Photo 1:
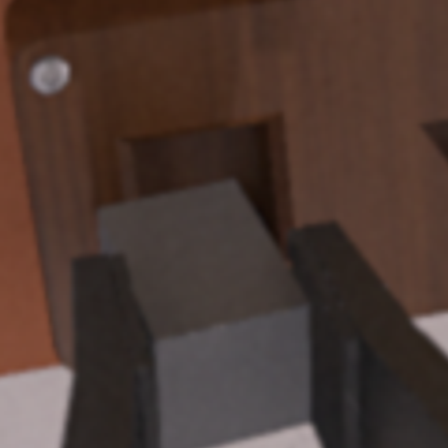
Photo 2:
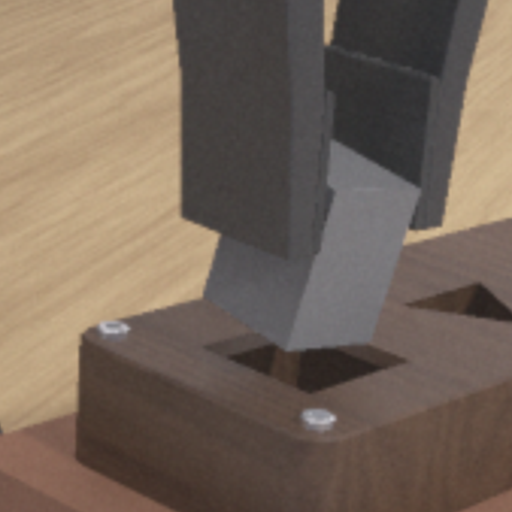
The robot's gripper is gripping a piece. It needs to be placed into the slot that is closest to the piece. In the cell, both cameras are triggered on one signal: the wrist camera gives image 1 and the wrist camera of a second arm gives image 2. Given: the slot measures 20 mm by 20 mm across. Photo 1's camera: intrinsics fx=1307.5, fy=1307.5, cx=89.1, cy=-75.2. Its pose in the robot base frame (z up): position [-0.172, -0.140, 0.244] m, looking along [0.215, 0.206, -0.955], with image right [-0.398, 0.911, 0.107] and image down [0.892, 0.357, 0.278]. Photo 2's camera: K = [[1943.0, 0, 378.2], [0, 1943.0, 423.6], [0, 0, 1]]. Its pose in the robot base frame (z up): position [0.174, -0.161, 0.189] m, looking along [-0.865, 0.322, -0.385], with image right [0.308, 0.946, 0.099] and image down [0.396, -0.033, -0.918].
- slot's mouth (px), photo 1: (209, 201)
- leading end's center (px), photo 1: (169, 250)
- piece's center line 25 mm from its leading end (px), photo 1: (232, 378)
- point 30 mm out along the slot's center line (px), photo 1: (257, 319)
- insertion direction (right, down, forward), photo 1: [-0.11, -0.28, 0.95]
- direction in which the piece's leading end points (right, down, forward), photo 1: [-0.25, -0.40, 0.88]
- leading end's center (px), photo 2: (286, 319)
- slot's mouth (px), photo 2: (305, 354)
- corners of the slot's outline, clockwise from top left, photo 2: (217, 348), (302, 323), (393, 359), (309, 387)
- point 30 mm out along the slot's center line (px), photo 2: (322, 172)
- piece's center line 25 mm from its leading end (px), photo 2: (333, 170)
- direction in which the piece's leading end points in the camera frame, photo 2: [-0.30, 0.88, 0.37]
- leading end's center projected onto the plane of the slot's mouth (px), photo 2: (282, 367)
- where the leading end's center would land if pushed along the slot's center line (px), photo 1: (160, 221)

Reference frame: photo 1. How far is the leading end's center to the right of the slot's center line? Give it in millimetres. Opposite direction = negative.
-7.6

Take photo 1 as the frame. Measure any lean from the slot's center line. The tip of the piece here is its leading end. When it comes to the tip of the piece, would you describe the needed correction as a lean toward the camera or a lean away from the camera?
Away

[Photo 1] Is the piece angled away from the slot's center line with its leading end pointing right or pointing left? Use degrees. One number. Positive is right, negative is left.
-5

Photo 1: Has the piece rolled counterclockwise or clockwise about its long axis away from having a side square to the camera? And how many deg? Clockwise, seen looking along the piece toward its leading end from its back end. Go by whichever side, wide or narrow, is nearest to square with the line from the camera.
clockwise, 18°
